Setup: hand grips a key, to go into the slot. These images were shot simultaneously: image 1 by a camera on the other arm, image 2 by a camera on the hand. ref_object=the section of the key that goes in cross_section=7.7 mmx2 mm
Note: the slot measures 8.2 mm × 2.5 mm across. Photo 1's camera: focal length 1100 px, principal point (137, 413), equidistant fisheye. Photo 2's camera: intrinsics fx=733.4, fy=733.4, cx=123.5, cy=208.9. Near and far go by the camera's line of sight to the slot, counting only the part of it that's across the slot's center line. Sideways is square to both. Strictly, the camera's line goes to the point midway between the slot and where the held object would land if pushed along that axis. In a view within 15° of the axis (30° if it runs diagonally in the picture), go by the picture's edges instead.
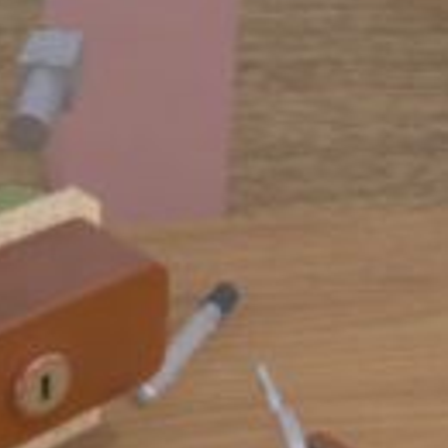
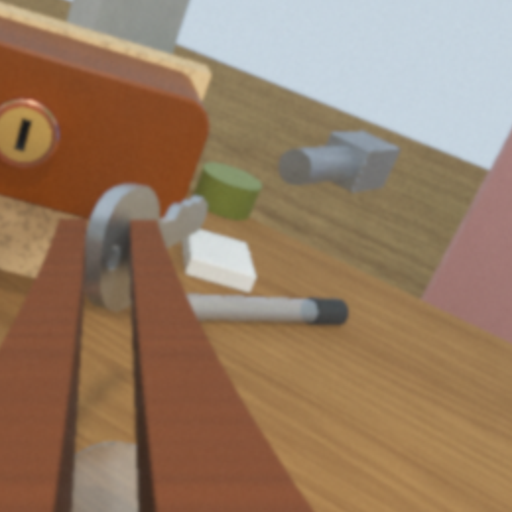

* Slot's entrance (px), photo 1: (45, 387)
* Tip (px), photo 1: (259, 367)
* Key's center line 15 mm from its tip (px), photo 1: (275, 405)
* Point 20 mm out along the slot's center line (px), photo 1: (96, 428)
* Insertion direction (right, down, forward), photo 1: [-0.65, -0.49, 0.58]
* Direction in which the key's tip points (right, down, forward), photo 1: [-0.16, -0.62, 0.77]
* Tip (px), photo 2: (202, 208)
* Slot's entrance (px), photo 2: (23, 135)
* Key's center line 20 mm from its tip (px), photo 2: (159, 229)
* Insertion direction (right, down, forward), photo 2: [-0.01, -0.39, 0.92]
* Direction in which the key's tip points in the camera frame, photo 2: [0.48, -0.19, 0.85]
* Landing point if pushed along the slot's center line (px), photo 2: (187, 156)
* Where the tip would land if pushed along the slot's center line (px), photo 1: (169, 309)
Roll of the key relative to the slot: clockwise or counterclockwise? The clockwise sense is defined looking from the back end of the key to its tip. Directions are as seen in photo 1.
Counterclockwise
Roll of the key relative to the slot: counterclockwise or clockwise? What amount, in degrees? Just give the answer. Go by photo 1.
16° counterclockwise
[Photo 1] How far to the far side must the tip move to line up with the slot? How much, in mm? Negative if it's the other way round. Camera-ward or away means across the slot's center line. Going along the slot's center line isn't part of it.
-22
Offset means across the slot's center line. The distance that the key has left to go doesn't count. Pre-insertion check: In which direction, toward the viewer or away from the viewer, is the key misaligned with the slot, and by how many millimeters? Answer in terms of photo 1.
Away from the viewer, 22 mm
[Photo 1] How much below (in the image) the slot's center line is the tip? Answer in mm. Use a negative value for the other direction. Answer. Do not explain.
-34
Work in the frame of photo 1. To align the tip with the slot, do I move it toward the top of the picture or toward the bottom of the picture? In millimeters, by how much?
34 mm down
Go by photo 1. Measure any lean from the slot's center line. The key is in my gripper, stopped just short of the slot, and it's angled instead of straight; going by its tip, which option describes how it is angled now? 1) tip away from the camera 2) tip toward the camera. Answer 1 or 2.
1
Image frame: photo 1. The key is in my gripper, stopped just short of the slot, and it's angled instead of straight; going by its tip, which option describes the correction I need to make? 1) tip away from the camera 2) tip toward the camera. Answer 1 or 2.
2
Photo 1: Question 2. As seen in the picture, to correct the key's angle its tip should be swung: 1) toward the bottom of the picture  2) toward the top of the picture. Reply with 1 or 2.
1
